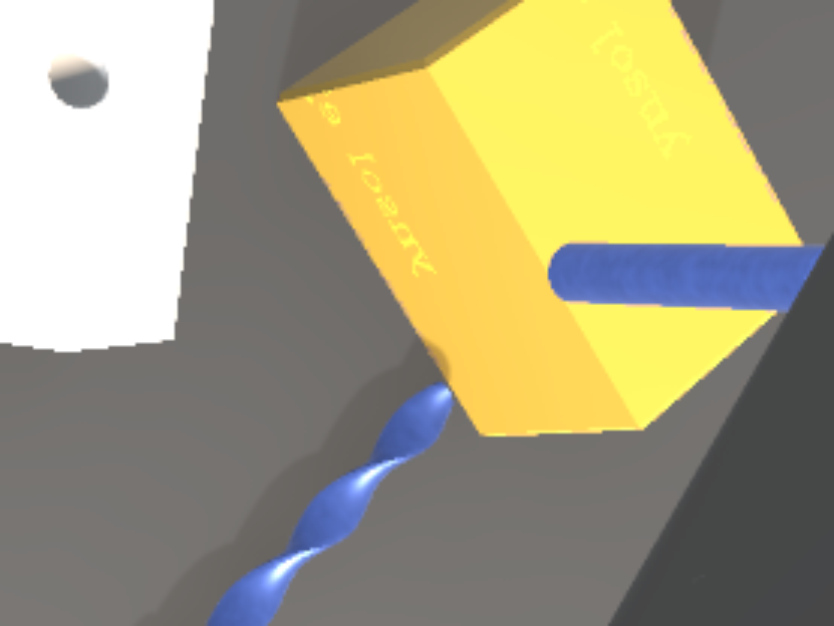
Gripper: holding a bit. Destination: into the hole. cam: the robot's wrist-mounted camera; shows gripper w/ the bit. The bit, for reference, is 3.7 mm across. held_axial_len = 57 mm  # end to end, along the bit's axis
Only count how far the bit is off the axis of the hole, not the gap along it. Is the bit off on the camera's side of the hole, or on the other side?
the other side
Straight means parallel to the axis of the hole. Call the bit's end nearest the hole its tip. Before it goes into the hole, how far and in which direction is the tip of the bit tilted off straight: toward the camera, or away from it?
2° away from the camera
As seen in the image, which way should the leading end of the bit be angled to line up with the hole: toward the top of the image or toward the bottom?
bottom
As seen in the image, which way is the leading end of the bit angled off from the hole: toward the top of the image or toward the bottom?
top
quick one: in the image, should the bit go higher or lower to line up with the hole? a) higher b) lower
a
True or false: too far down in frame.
True
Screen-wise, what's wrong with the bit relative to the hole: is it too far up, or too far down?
It's too far down on the screen.
